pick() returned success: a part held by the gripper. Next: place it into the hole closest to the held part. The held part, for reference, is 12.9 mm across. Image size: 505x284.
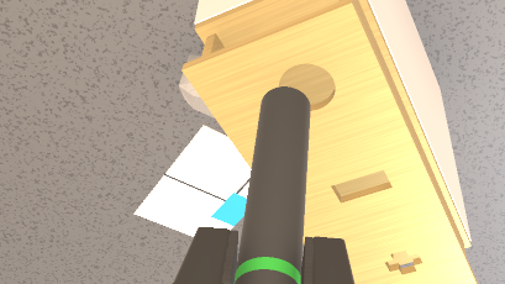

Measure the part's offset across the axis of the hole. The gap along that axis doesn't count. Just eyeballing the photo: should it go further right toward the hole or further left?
It should go further right.
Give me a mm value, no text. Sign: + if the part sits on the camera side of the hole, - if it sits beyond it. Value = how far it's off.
1
